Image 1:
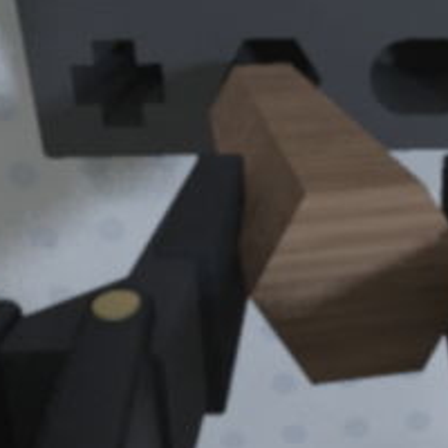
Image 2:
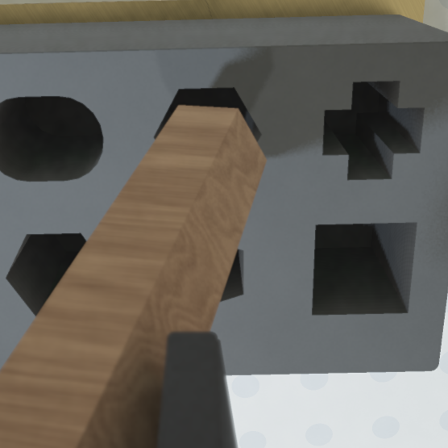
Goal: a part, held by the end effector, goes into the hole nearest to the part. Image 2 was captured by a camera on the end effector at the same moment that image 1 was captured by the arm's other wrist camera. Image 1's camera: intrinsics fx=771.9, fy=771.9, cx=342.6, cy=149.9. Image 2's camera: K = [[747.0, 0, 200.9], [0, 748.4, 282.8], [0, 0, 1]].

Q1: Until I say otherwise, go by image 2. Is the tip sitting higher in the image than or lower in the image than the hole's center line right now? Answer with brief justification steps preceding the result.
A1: Tip at (208,155), hole at (207,135)
Gap along the axis ≈ 25.8 mm
Pushed straight in, it lands at (207,132)
Its miss has a component of 3.2 px up in the image
Scale that way ≈ 3.42 px/mm
Offset = 3.2 / 3.42 = 0.9 mm
Final answer: higher

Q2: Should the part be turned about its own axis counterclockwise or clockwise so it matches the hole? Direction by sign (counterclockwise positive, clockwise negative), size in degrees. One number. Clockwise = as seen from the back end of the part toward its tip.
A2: 1

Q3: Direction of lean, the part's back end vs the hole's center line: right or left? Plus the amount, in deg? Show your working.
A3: Tip at (208,155)
50 mm back along its center line: (160,253)
If it were straight, that would be at (211,221)
The difference has a component of 51.0 px left
At about 4.97 px/mm, that's 51.0 / 4.97 = 10.3 mm
Its back end leans asin(10.3 / 50) = 12° that way, so its tip points right
Final answer: left, 12°

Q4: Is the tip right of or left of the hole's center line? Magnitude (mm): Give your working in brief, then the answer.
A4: Tip at (208,155), hole at (207,135)
Gap along the axis ≈ 25.8 mm
Pushed straight in, it lands at (207,132)
Its miss has a component of 0.4 px right
Scale that way ≈ 3.44 px/mm
Offset = 0.4 / 3.44 = 0.1 mm
Final answer: right, 0.1 mm

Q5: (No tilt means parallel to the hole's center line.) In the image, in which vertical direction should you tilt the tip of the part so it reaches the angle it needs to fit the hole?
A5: Down

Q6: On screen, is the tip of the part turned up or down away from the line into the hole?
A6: up

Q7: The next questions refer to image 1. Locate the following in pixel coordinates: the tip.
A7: (263,111)

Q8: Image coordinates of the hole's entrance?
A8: (271,81)

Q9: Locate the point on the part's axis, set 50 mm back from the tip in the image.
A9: (288,152)

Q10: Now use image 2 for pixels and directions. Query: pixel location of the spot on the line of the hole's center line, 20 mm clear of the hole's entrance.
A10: (208,153)

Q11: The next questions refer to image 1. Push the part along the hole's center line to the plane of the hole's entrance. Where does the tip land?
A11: (271,83)
